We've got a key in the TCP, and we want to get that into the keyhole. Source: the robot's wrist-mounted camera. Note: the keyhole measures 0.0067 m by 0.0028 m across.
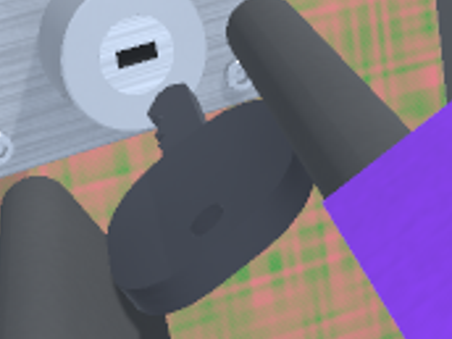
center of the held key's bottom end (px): [168, 96]
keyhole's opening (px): [136, 54]
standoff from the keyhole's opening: 20.2 mm
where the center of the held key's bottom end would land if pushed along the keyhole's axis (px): [116, 61]
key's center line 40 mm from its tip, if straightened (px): [334, 208]
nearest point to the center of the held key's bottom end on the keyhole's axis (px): [191, 88]
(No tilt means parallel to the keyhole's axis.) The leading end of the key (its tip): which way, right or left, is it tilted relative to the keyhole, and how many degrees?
Right, 16°
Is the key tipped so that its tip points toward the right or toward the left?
Its tip points toward the right.
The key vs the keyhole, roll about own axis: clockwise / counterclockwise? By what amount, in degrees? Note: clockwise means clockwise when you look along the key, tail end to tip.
counterclockwise, 29°
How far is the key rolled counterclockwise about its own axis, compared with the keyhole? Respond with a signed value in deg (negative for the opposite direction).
29
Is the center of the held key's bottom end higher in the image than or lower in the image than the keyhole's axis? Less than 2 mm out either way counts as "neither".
neither
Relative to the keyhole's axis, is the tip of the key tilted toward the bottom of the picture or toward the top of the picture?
up
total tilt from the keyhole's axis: 17°
